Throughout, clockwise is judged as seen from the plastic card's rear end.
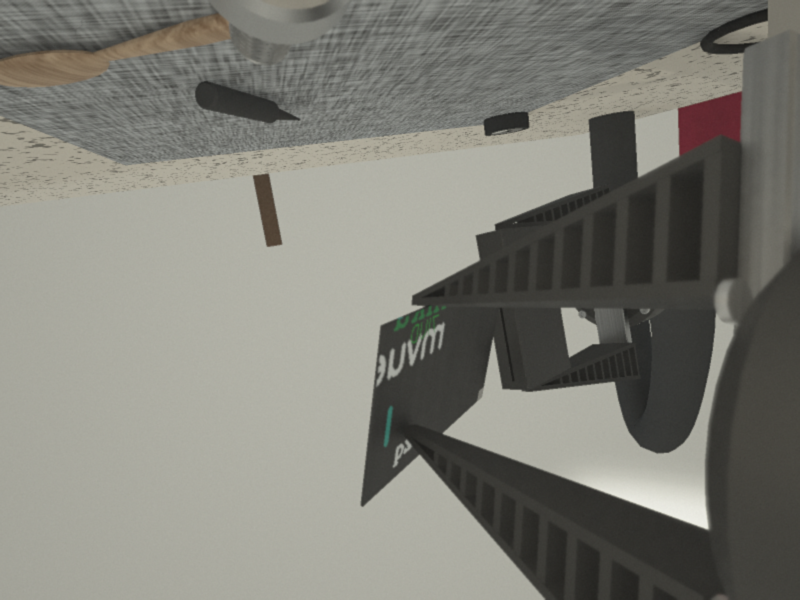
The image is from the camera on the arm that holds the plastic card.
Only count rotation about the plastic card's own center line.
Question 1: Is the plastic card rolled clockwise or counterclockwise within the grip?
Clockwise
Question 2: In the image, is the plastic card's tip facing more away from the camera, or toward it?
Away
